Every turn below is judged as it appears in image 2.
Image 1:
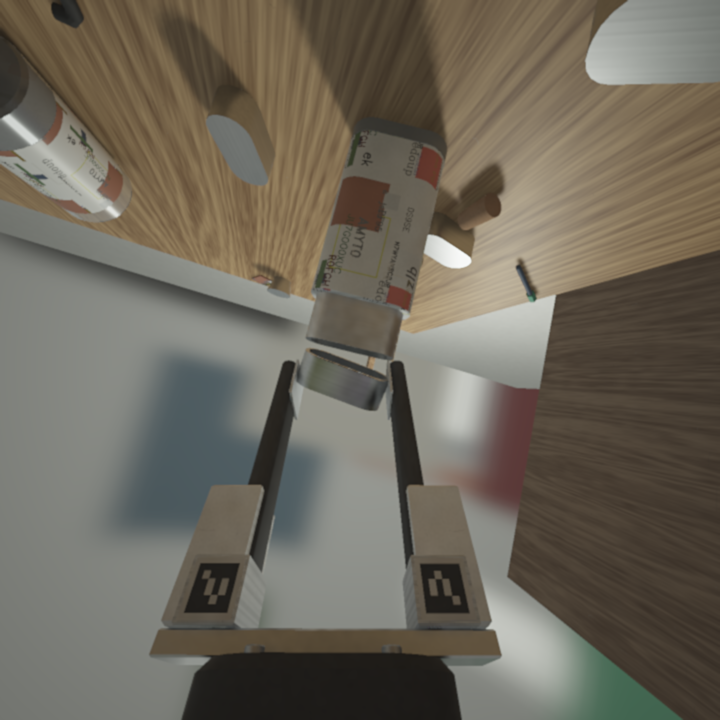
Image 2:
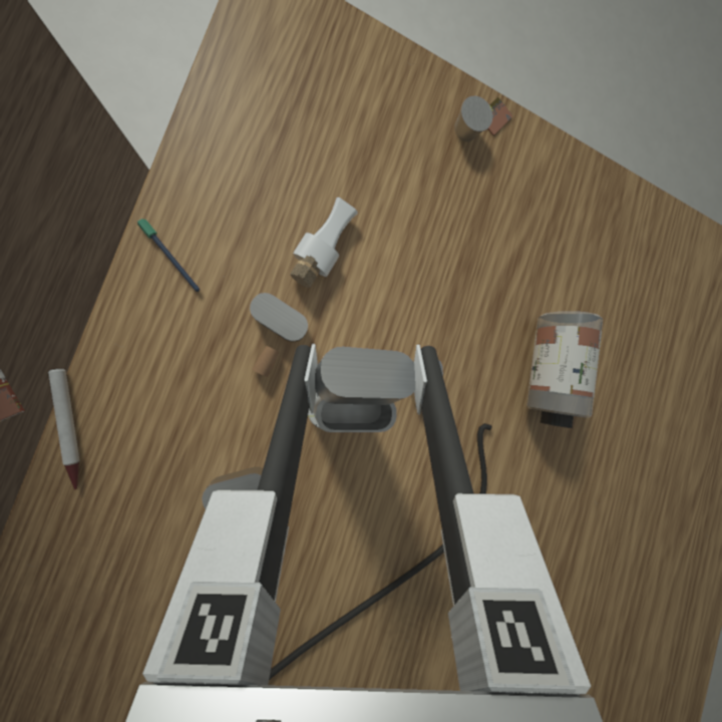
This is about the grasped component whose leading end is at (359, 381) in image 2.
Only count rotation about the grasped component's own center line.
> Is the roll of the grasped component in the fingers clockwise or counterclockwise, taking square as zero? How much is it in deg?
3 degrees counterclockwise
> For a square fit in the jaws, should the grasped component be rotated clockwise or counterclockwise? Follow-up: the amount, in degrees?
3 degrees clockwise
